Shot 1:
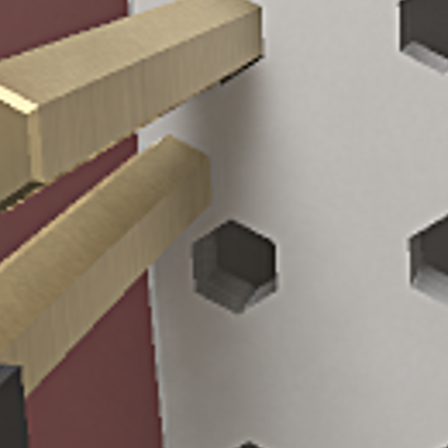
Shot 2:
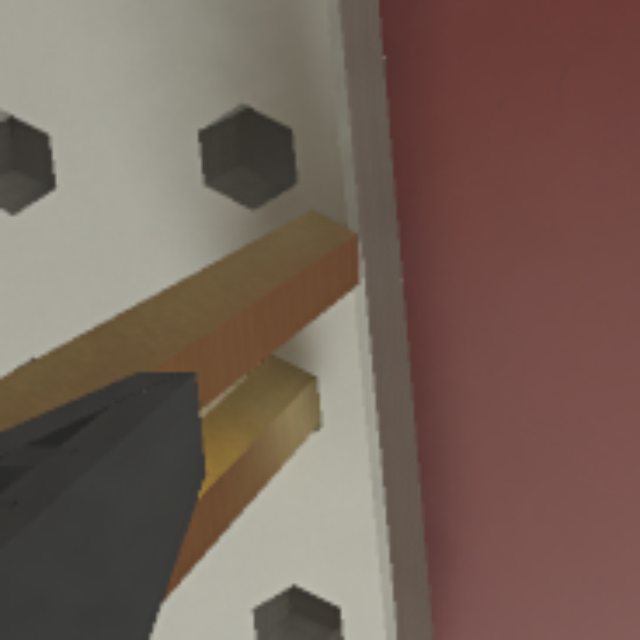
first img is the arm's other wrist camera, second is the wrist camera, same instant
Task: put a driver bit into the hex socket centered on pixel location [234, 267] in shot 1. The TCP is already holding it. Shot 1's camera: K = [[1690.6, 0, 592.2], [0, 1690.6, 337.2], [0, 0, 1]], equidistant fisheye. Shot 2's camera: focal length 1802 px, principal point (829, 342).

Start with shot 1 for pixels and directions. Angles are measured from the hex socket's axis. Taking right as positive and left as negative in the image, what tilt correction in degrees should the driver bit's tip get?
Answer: -2.3°
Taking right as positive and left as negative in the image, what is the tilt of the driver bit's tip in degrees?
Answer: 2.3°
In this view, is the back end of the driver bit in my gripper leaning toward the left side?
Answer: Yes
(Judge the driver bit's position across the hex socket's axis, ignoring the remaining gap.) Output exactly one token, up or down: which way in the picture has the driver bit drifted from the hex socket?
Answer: up
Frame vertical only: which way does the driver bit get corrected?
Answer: Toward the bottom
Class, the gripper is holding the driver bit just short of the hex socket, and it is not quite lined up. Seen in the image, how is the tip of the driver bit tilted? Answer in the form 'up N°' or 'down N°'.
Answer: up 3.7°
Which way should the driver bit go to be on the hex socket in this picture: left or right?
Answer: right
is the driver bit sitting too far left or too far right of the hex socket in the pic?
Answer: too far left
